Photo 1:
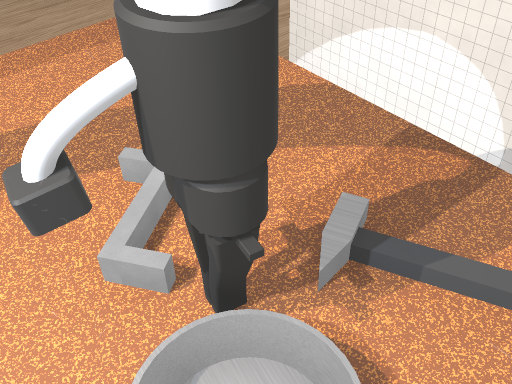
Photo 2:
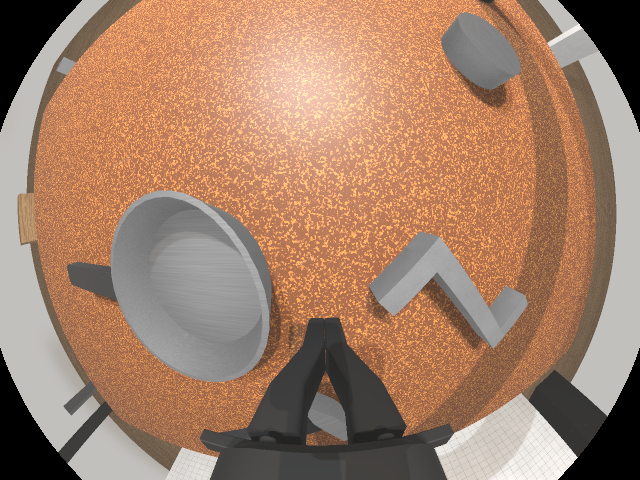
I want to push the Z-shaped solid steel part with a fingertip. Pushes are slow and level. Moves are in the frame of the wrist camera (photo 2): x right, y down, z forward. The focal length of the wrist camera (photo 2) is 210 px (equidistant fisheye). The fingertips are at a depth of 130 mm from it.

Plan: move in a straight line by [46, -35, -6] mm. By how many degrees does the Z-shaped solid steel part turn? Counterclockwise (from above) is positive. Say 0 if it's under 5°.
-17

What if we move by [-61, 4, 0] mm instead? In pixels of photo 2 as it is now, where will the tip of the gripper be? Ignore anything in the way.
[236, 332]
